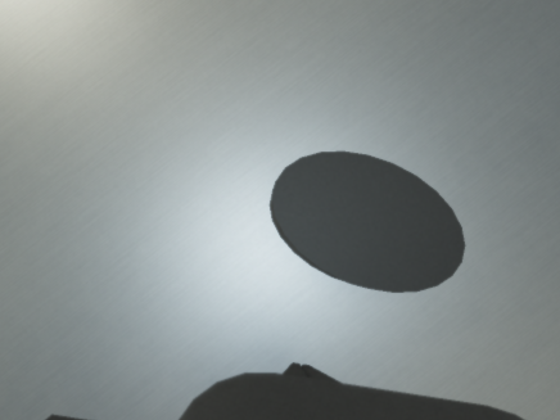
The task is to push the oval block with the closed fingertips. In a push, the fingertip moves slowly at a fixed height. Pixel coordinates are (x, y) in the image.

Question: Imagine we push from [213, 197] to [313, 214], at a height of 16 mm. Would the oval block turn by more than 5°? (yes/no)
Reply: no
